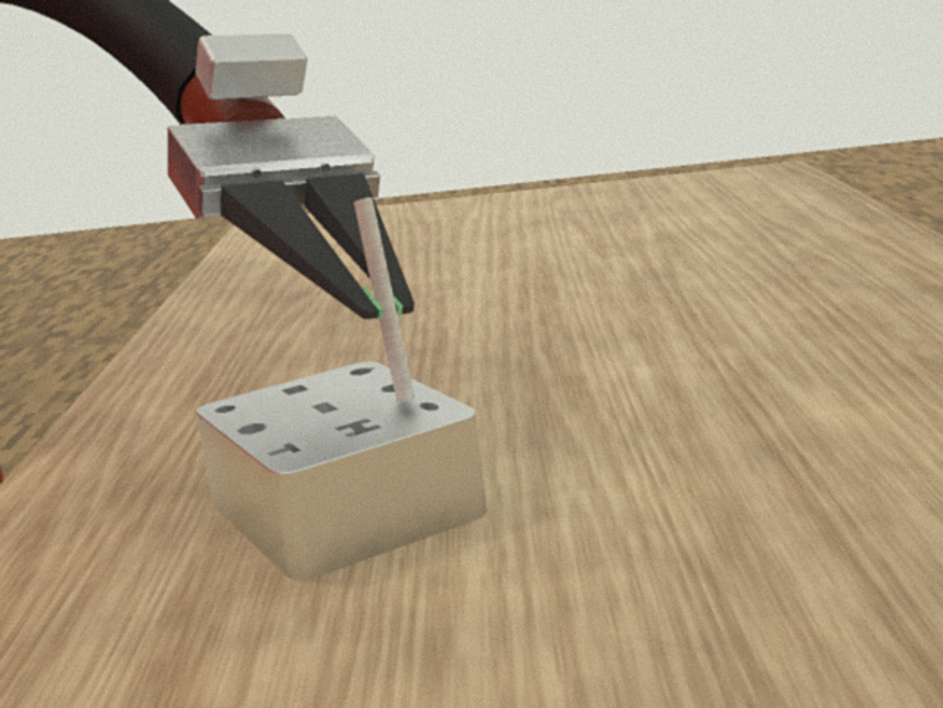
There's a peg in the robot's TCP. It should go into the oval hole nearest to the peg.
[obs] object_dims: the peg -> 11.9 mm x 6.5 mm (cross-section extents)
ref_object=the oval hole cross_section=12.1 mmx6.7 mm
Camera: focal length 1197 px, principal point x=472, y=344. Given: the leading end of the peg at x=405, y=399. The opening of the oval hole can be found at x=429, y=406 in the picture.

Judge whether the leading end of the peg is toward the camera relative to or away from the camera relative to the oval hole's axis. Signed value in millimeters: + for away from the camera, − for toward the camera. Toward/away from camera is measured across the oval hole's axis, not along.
5.3
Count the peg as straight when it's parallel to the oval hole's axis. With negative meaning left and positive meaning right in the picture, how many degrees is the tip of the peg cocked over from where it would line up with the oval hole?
5°
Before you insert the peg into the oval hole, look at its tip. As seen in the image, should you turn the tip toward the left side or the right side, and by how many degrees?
The left side, 5 degrees
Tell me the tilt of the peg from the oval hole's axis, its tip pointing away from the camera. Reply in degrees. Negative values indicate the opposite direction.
-14
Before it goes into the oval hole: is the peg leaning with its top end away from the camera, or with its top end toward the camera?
away
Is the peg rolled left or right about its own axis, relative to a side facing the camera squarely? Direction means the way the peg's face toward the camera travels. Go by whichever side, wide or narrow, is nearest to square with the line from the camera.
right
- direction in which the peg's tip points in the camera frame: [0.21, 0.98, 0.05]
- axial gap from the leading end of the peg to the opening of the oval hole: 2.2 mm
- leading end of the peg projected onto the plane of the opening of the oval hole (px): x=406, y=405
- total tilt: 15°
